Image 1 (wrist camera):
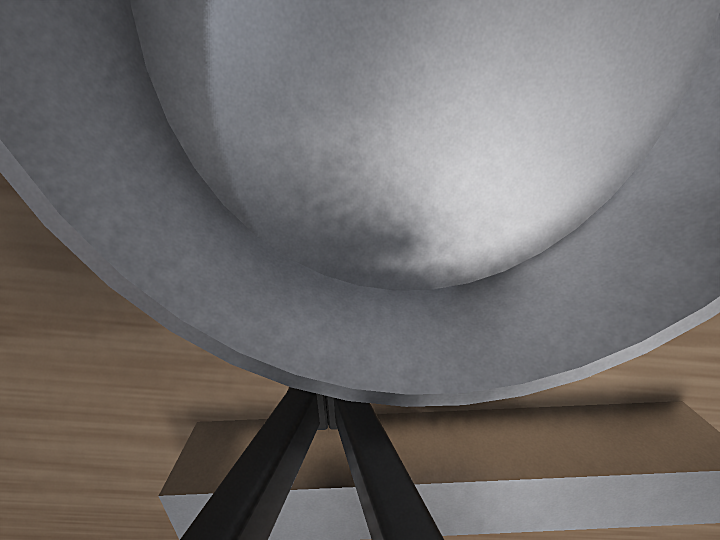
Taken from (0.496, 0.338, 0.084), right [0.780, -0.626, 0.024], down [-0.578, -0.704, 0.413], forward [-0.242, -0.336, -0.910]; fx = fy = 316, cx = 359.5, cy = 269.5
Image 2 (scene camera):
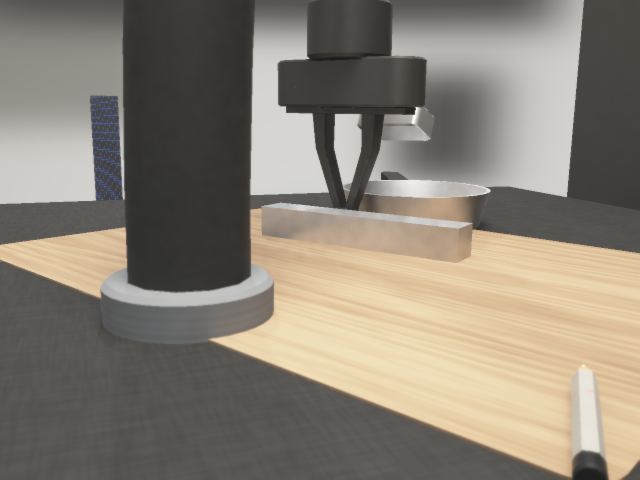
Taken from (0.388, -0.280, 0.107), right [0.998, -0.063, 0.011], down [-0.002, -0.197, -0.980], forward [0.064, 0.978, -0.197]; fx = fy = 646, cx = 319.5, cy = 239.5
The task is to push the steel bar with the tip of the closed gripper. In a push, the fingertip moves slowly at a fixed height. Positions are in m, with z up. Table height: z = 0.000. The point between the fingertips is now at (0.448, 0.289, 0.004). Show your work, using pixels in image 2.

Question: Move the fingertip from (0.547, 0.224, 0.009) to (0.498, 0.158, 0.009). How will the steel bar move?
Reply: Center of mass: (359, 229)
Path: (476, 235) to (434, 253)
Looking along the push, its line passes 0.080 m left of the center of mass.
Pushing on the left turns it clockwise.
Answer: It slides, and turns clockwise by about 25° (seen from above).
